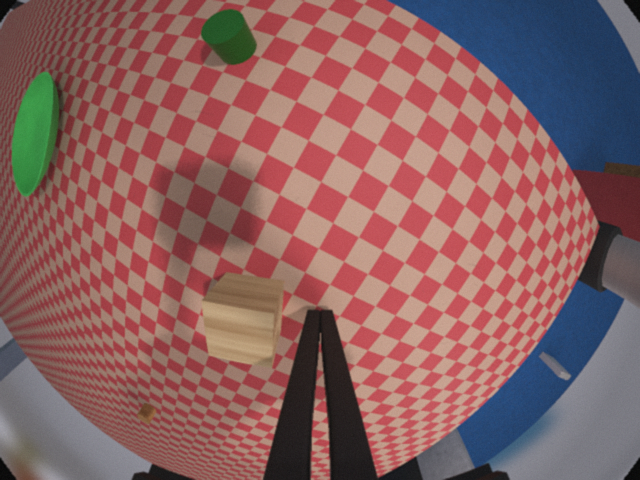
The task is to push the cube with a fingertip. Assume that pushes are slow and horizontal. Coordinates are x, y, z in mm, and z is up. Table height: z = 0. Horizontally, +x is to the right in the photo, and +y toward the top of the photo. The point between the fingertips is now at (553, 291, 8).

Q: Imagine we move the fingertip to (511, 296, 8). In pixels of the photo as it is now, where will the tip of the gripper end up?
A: (258, 309)

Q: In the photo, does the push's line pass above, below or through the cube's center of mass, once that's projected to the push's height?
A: Through it

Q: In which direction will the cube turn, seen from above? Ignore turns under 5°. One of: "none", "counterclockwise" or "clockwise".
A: none

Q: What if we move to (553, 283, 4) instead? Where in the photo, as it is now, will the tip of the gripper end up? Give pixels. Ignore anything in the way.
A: (320, 324)

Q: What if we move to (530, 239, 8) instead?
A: (291, 370)

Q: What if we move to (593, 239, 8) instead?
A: (370, 368)
